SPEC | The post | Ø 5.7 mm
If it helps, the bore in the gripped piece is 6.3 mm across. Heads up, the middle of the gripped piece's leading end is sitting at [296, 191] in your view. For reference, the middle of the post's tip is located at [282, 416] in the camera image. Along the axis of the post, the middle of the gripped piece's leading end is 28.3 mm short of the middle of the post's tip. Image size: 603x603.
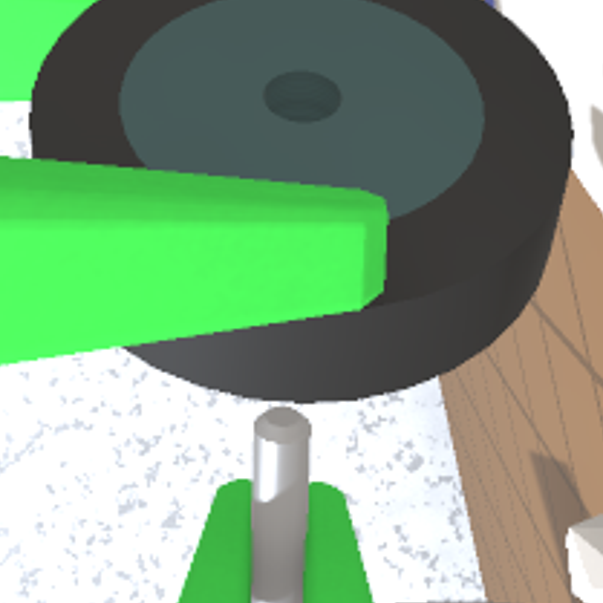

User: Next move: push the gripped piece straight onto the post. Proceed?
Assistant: Not yet. Tilt the gripped piece's tail end 20 deg farther from the camera, pivoting on its leading end. Shift the gripped piece 0.6 mm left and 9.2 mm farther from the camera. Then slide it straight on.
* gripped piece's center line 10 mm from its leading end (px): [302, 102]
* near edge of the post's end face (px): [282, 426]
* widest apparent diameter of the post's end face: 35 px
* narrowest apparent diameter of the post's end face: 21 px
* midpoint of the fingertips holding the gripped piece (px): [356, 123]
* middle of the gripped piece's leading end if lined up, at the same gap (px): [290, 148]
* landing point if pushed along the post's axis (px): [286, 477]
